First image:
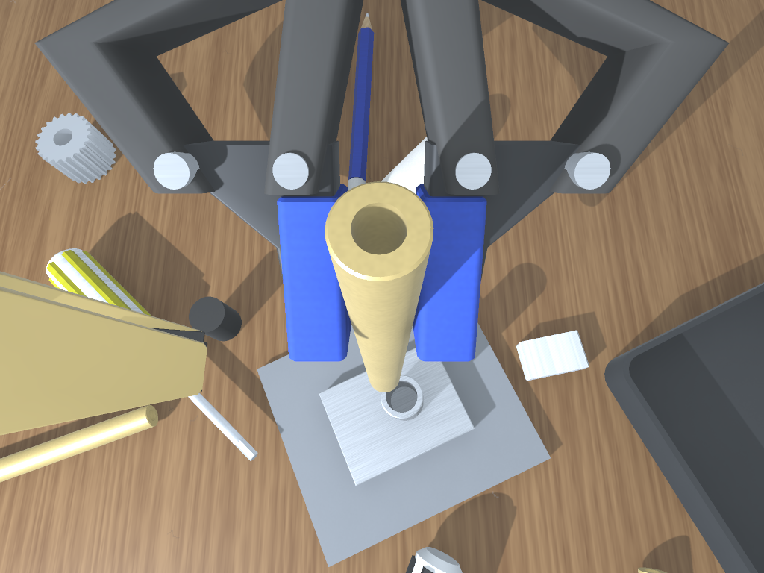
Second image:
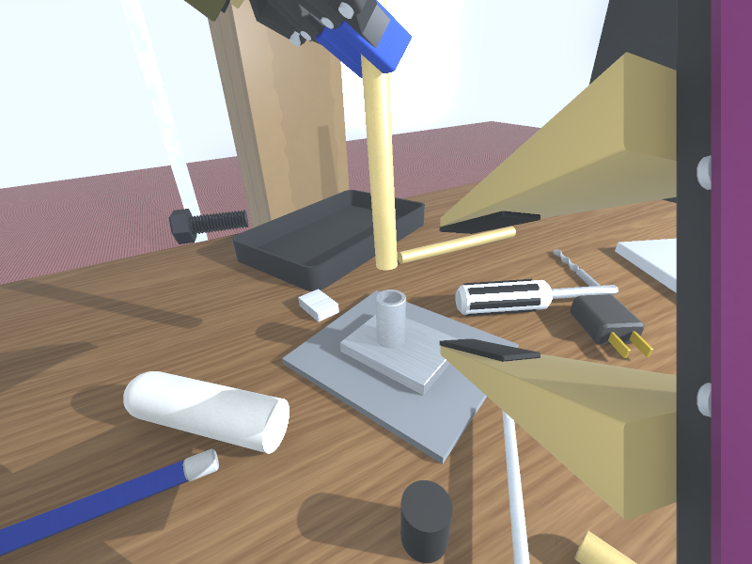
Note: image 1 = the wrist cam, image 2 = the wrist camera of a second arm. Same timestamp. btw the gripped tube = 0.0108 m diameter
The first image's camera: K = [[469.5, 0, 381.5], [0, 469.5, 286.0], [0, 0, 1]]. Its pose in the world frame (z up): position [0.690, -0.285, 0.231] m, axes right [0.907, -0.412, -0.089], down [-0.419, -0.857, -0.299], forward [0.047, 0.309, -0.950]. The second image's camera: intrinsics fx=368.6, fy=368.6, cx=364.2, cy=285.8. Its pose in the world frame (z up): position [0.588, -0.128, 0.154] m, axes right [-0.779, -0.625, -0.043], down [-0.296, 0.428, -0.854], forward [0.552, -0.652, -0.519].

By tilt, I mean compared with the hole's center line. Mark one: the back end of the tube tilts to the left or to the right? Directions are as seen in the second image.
left
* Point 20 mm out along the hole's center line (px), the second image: (390, 265)
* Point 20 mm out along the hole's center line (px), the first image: (398, 391)
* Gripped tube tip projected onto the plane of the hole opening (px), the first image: (389, 383)
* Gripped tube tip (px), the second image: (386, 265)
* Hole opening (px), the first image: (401, 396)
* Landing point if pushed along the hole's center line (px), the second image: (387, 303)
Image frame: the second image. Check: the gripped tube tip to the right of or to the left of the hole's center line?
Left
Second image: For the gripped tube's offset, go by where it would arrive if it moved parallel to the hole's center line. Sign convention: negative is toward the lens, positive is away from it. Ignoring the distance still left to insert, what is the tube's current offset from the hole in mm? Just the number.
-6.6
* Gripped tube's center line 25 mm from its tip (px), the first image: (384, 366)
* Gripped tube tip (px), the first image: (384, 376)
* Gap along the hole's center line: 23.4 mm
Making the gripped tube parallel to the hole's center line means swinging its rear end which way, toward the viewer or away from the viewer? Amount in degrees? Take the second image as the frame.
4° toward
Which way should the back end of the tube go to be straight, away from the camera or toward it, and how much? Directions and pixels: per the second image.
Toward the camera, 4 degrees.
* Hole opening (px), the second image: (390, 297)
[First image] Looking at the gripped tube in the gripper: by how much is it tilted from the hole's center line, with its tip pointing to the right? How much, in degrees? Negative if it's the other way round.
-5
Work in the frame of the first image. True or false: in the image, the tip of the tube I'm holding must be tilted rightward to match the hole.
True
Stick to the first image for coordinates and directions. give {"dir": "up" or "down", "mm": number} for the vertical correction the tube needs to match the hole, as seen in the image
{"dir": "down", "mm": 4.9}
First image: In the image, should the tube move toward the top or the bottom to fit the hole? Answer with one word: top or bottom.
bottom
